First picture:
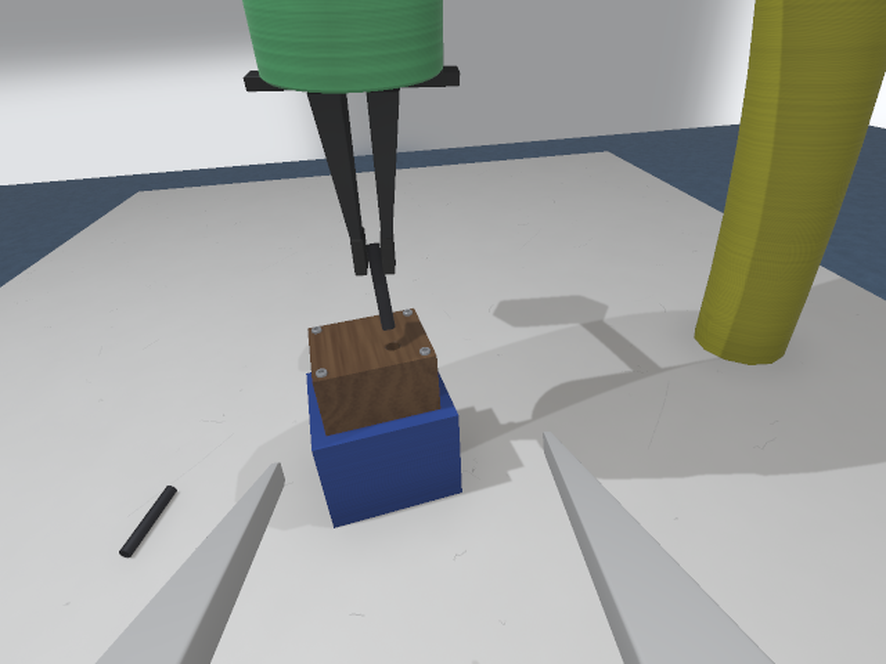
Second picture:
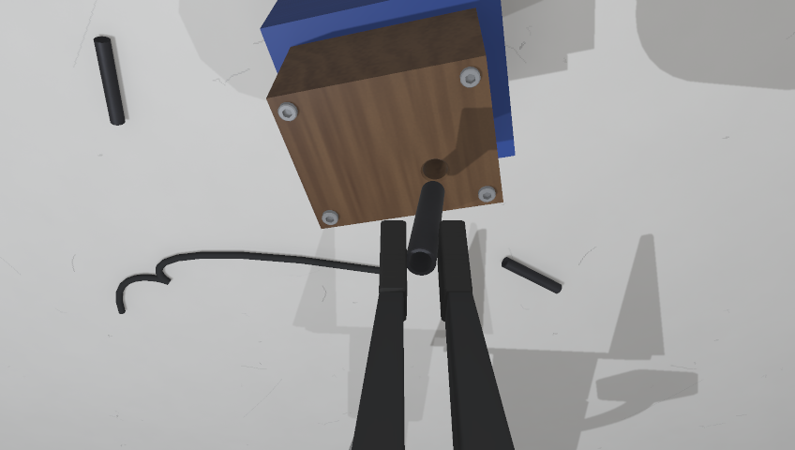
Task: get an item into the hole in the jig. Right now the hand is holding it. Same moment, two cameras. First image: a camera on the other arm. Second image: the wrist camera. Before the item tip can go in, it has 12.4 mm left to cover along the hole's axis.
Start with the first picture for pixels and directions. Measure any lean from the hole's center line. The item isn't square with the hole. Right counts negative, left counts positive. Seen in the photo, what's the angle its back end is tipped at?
3°
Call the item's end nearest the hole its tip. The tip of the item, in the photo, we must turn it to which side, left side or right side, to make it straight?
left
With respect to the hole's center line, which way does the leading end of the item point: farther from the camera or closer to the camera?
Closer
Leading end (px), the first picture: (388, 328)
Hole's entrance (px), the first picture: (392, 345)
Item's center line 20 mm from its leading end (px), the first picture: (382, 294)
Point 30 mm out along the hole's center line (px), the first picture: (387, 301)
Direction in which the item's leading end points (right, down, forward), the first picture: [0.16, 0.95, 0.27]
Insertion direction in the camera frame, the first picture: [0.06, 0.84, 0.54]
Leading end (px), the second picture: (432, 191)
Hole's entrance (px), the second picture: (435, 170)
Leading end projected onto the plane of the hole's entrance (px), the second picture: (432, 170)
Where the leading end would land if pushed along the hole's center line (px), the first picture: (391, 345)
